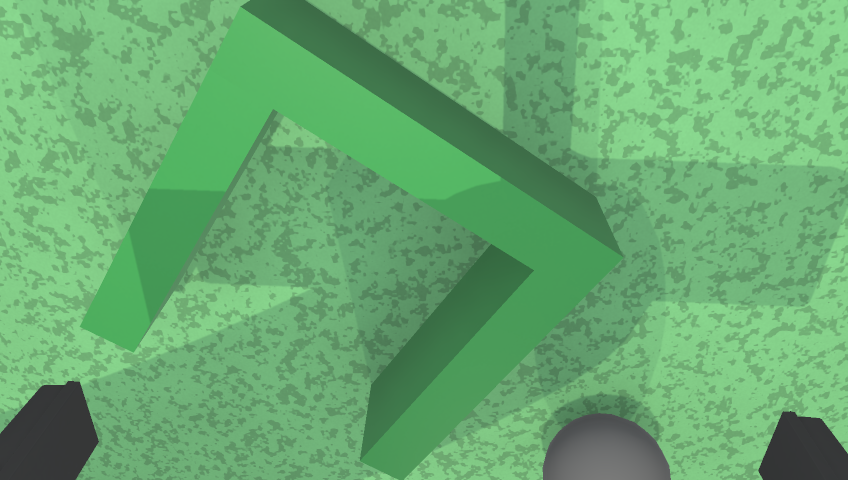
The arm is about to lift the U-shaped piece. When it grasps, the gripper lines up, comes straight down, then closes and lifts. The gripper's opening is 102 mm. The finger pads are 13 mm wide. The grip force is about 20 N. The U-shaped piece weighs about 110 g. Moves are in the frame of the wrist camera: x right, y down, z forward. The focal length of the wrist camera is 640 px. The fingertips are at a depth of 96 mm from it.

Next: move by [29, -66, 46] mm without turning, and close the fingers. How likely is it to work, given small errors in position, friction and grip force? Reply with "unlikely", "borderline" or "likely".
unlikely

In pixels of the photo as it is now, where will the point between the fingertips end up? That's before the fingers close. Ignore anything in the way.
[557, 68]

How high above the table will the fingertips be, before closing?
18 mm

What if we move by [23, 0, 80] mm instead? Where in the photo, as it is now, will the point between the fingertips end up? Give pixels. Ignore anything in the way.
[508, 341]

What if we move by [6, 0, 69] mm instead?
[450, 348]

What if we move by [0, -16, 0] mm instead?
[424, 318]

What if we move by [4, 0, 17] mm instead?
[451, 397]

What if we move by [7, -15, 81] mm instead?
[451, 287]

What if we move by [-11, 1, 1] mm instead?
[354, 429]

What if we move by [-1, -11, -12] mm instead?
[421, 367]
